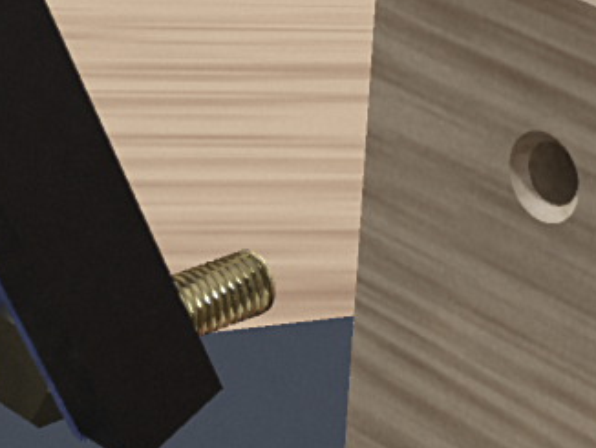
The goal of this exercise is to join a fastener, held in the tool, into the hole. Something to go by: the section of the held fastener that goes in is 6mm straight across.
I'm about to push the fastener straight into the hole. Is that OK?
Yes. It's lined up and straight, so slide it straight in.

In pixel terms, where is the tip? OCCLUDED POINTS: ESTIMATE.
(254,281)

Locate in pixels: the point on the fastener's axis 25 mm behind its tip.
(22,364)

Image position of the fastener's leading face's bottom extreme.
(266,312)

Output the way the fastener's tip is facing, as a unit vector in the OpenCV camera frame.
[0.68, -0.27, 0.68]

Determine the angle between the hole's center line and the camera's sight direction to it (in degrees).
46 degrees

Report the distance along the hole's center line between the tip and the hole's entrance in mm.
37.1 mm

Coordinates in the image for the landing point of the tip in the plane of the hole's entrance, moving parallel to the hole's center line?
(543,176)

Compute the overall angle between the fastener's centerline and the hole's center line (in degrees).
0 degrees
